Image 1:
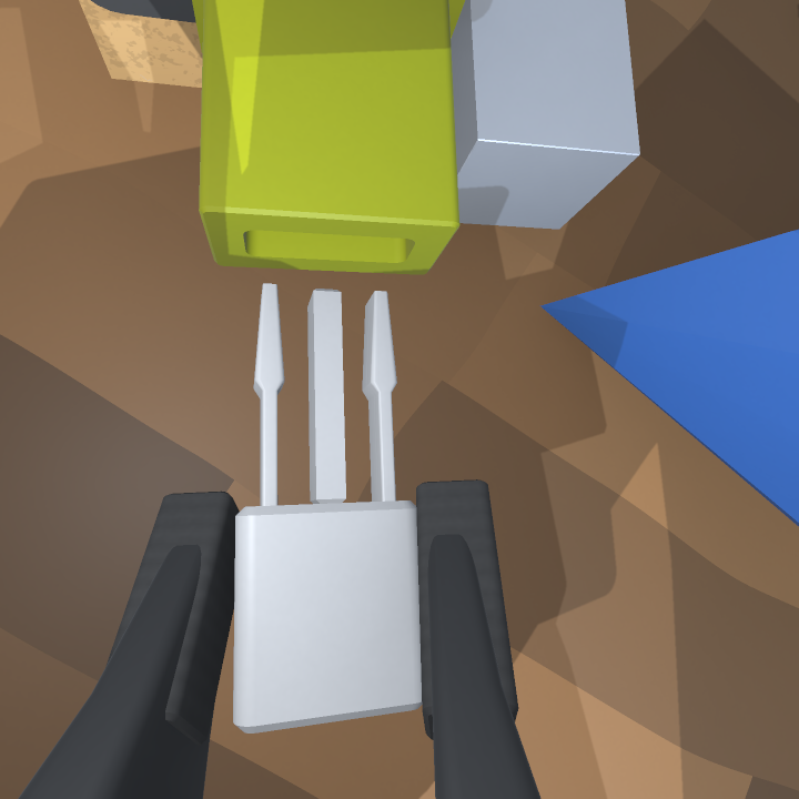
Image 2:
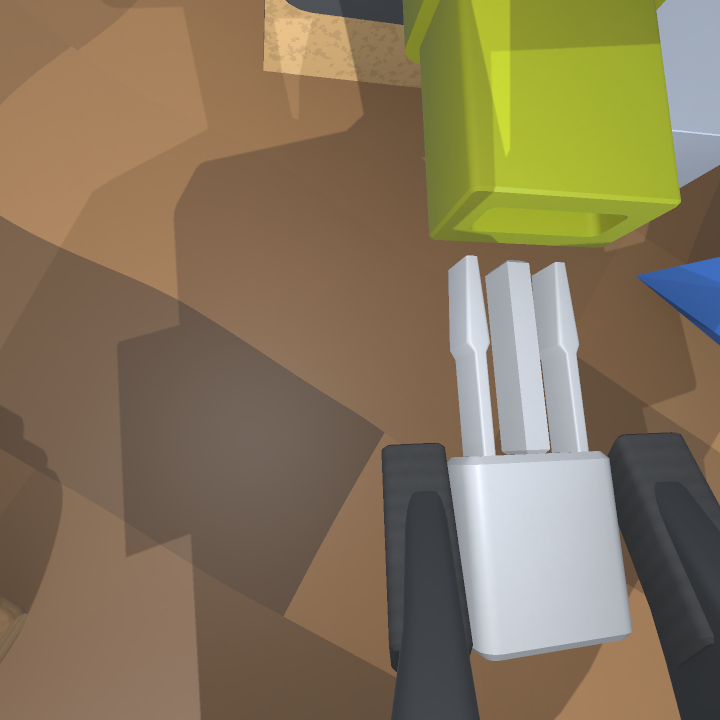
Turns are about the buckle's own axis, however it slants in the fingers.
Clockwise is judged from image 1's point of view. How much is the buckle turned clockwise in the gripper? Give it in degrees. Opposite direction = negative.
19

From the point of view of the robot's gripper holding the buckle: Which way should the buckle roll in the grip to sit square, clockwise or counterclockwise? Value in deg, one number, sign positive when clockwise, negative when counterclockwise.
-19

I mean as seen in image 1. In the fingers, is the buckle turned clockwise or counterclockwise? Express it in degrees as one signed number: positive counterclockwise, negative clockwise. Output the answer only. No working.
-19
